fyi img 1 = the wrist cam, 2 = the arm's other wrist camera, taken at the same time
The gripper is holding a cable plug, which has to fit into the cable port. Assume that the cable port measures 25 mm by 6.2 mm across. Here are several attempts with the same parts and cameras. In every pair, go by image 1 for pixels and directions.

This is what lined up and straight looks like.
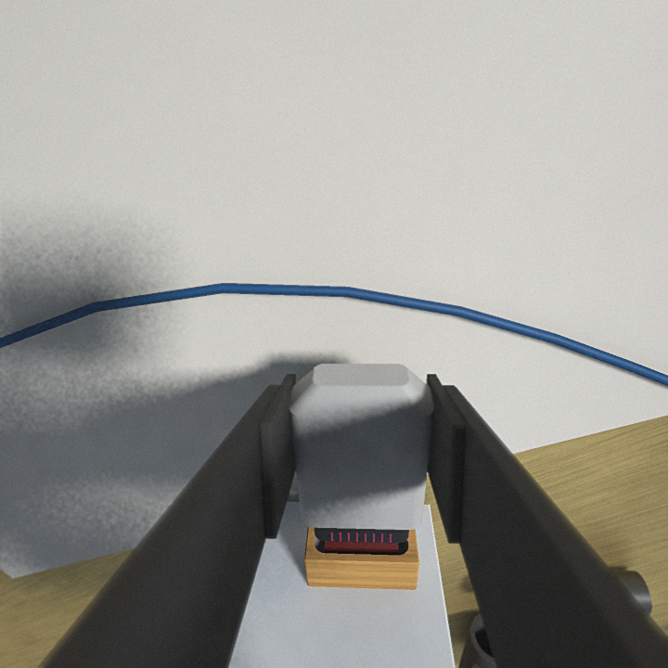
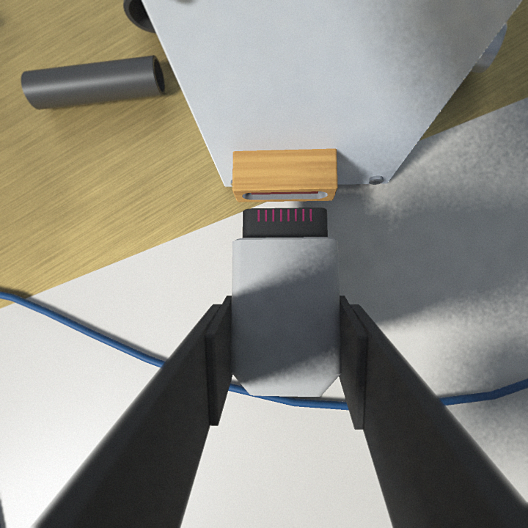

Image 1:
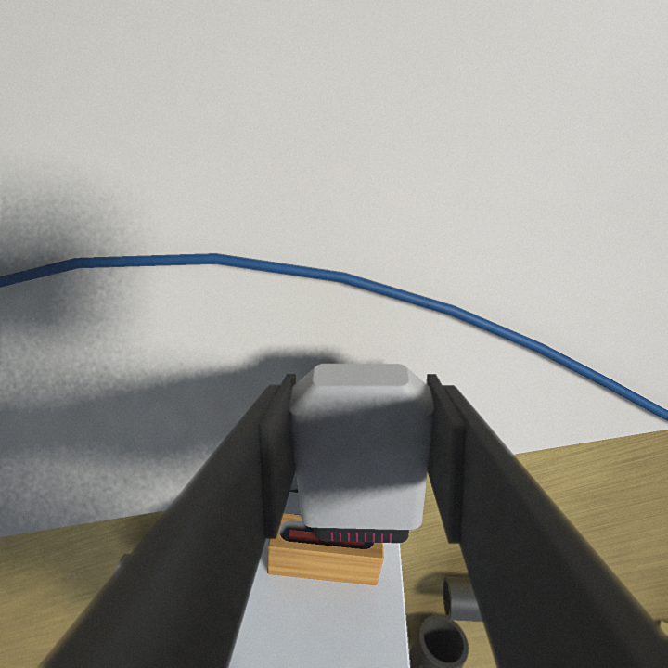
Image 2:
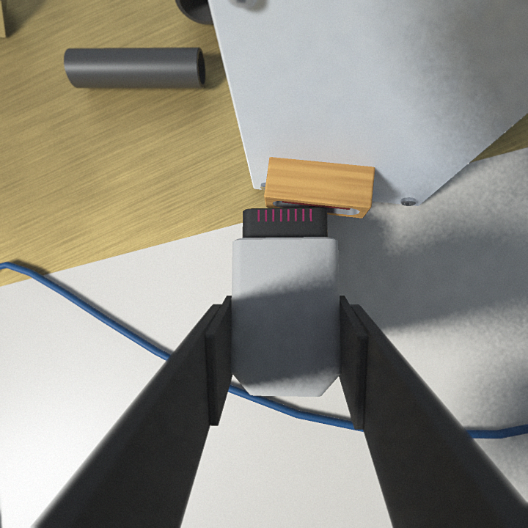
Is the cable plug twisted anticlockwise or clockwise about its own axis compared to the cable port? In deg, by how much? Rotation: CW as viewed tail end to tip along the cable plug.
0 deg
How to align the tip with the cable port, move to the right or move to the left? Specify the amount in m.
Left, 0.0086 m
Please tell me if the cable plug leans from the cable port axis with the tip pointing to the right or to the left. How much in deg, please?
Right, 7 deg
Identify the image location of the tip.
(361, 532)
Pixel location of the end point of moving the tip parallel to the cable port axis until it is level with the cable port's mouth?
(360, 536)

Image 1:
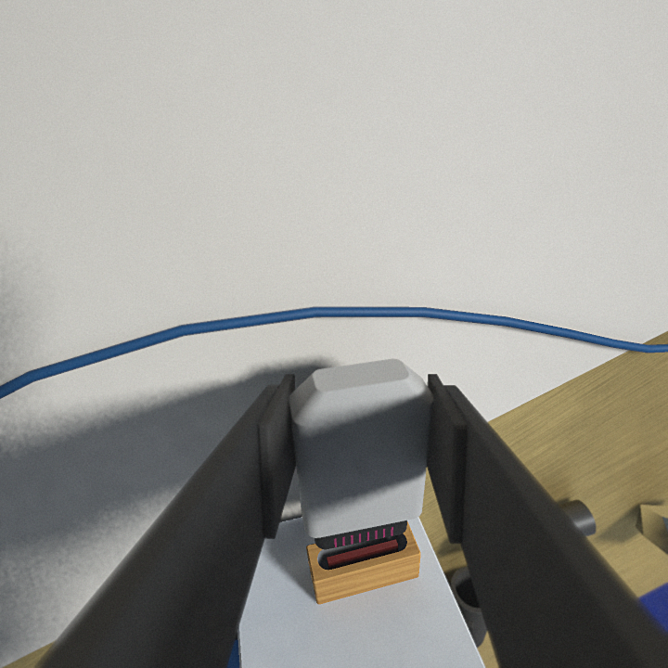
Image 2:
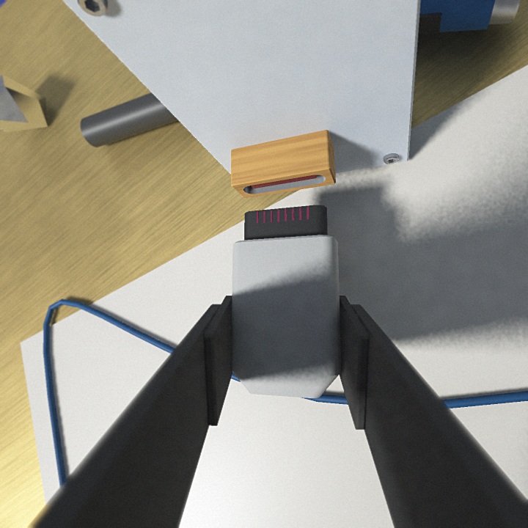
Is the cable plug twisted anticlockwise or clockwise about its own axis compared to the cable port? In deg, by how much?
Clockwise, 2 deg
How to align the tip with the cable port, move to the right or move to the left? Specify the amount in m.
Right, 0.0002 m
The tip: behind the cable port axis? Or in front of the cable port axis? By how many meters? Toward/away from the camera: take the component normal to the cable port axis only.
0.0000 m
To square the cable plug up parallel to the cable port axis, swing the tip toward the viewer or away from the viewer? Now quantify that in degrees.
Away, 3 deg
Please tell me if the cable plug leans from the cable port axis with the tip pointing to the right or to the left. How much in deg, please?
Left, 1 deg
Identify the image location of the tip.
(361, 532)
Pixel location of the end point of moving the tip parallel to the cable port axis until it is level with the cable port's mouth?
(361, 549)

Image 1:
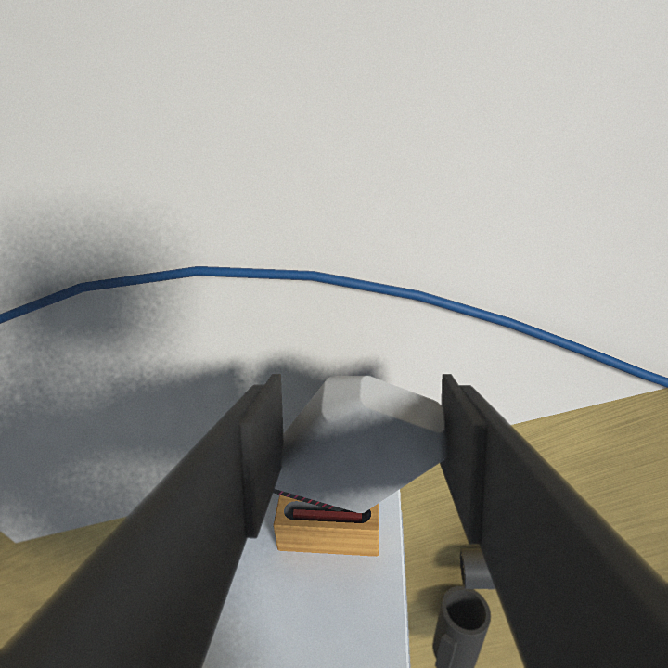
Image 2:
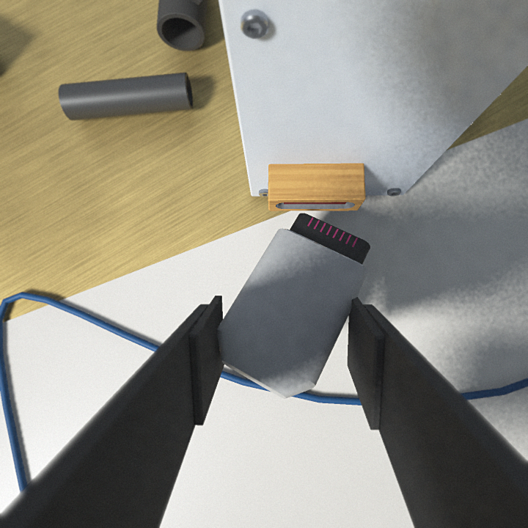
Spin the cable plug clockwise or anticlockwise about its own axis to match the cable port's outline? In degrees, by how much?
Clockwise, 2 deg
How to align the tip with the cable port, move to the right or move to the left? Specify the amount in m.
Right, 0.0056 m
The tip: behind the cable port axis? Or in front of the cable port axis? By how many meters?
Behind, 0.0010 m
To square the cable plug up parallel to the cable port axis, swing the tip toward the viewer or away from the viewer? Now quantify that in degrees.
Toward, 21 deg
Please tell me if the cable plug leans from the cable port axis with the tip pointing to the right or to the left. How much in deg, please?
Left, 25 deg
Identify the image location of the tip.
(305, 492)
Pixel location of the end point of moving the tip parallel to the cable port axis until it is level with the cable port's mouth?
(307, 511)

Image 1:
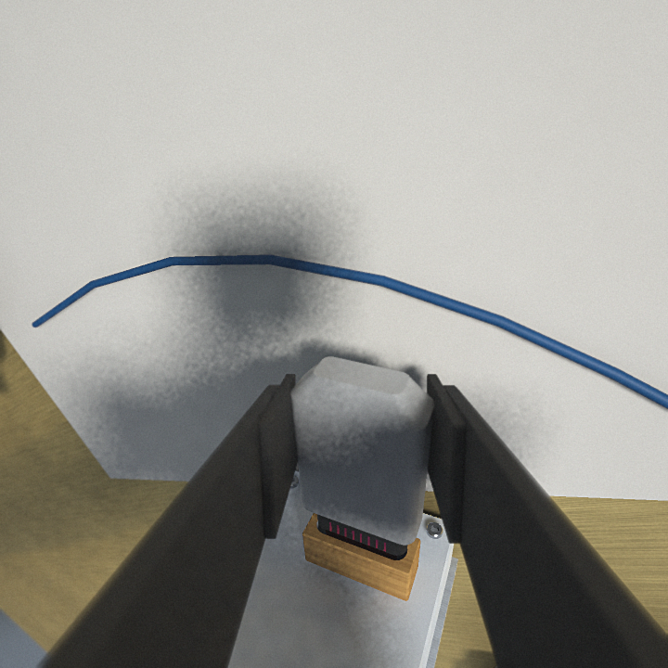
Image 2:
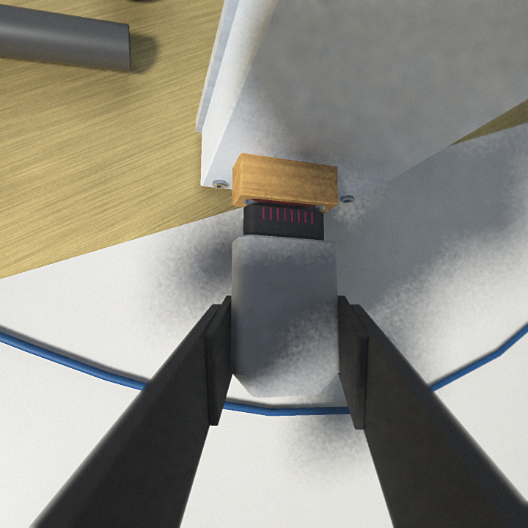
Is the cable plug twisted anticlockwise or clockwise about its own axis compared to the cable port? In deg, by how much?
0 deg
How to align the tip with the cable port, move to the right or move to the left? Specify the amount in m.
Left, 0.0002 m
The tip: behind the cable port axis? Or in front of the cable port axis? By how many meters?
In front, 0.0001 m
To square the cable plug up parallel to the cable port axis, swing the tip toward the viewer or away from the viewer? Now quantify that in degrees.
0 deg
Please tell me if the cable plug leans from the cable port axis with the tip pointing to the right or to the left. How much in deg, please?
0 deg
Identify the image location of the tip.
(361, 532)
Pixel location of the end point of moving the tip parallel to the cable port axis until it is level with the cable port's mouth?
(361, 536)

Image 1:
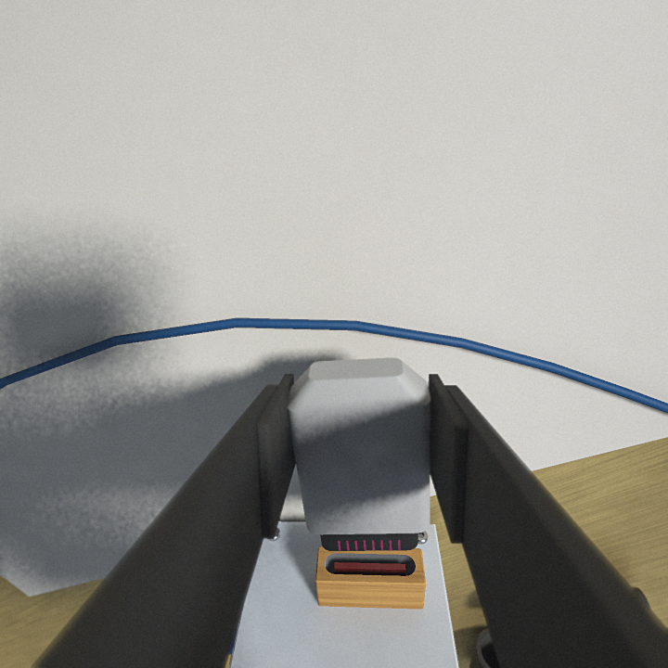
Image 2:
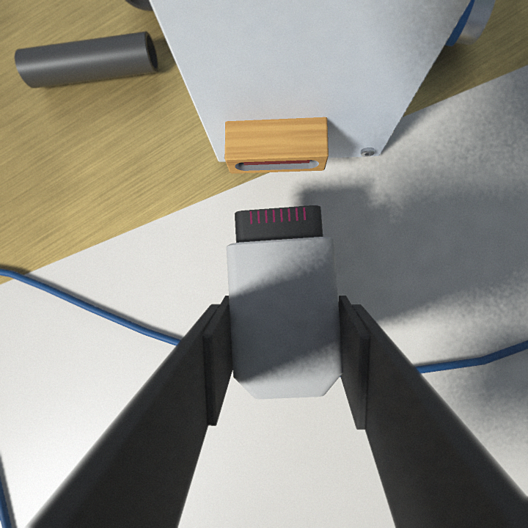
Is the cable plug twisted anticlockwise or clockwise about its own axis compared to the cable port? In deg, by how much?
0 deg
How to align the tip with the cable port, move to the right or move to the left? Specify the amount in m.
Right, 0.0001 m
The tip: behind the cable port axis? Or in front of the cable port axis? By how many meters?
In front, 0.0033 m
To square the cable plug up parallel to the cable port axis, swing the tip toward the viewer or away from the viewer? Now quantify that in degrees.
Away, 4 deg
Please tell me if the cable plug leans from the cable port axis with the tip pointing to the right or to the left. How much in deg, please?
Right, 3 deg
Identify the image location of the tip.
(369, 541)
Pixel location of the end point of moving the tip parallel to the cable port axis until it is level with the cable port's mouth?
(369, 575)
